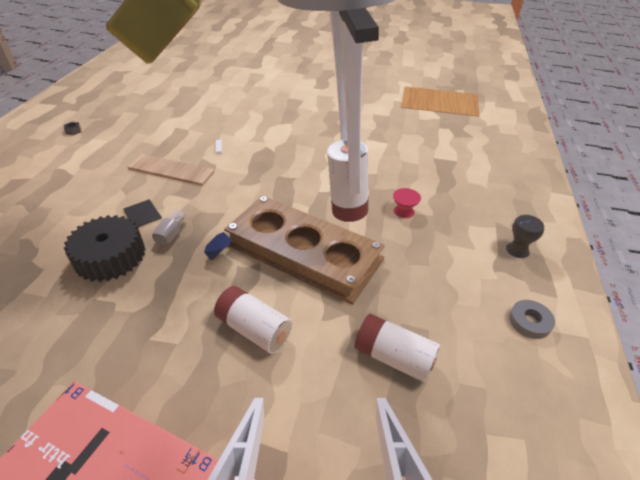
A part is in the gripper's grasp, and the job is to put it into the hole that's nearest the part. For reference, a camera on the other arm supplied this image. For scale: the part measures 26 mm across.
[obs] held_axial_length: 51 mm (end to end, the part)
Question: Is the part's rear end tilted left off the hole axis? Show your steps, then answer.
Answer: Leading end at x=350, y=210
50 mm back along its center line: x=347, y=149
If it were straight, that would be at x=355, y=150
The difference has a component of 7.6 px left
At about 1.58 px/mm, that's 7.6 / 1.58 = 4.8 mm
Its rear end leans asin(4.8 / 50) = 6° that way, so its leading end points right
Answer: Yes

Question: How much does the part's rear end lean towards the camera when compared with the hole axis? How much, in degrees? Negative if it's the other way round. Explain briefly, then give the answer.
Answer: If it were straight, the part would be seen about 50° from end-on
It's seen about 51° from end-on
Its rear end leans 51 - 50 = 1° farther from the camera, so its leading end points closer to the camera
Answer: -1

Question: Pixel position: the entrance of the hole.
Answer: x=343, y=253

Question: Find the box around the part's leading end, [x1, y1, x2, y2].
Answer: [332, 199, 368, 222]

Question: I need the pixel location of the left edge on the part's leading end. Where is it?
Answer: x=331, y=210

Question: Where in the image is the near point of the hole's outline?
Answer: x=342, y=265

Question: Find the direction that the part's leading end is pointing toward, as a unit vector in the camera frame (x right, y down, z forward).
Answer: [0.08, 0.73, 0.67]

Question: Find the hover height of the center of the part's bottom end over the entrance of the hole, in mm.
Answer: 44.8 mm

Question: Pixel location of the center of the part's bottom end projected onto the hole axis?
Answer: x=346, y=209

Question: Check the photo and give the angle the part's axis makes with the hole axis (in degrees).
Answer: 6°
